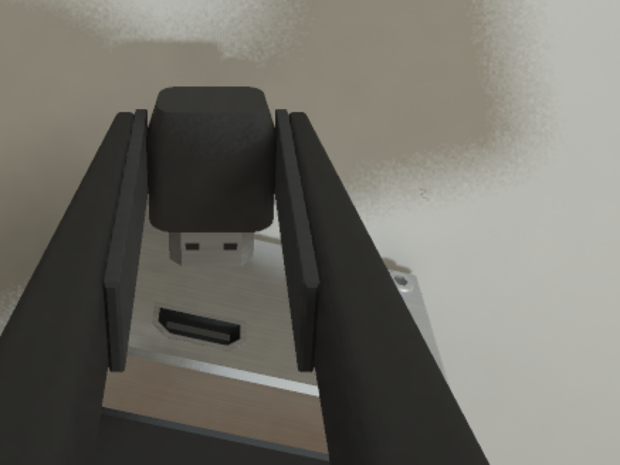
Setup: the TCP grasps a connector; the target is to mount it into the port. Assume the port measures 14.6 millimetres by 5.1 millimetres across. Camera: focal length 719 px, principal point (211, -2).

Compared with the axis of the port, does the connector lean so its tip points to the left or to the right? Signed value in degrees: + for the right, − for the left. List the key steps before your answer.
Tip at (211, 257)
30 mm back along its center line: (211, 101)
If it were straight, that would be at (257, 106)
The difference has a component of 45.6 px to the left
At about 6.6 px/mm, that's 45.6 / 6.6 = 6.9 mm
Its back end leans asin(6.9 / 30) = 13° that way, so its tip points to the right
So: +13

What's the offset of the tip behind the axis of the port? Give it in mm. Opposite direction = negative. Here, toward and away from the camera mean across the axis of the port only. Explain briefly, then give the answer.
Tip at (211, 257), port at (199, 327)
Gap along the axis ≈ 14.0 mm
Pushed straight in, it lands at (192, 319)
Its miss has a component of 5.6 px away from the viewer
Scale that way ≈ 4.47 px/mm
Offset = 5.6 / 4.47 = 1.3 mm
So: +1.3

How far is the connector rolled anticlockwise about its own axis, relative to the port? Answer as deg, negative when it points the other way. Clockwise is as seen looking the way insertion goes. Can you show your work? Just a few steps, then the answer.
Across its tip, its midline runs from (169, 257) to (253, 257)
Matched to the port, that would run from (169, 256) to (253, 259)
So it's rolled about 2° anticlockwise
So: +2

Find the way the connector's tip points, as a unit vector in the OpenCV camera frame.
[0.00, 0.93, 0.37]
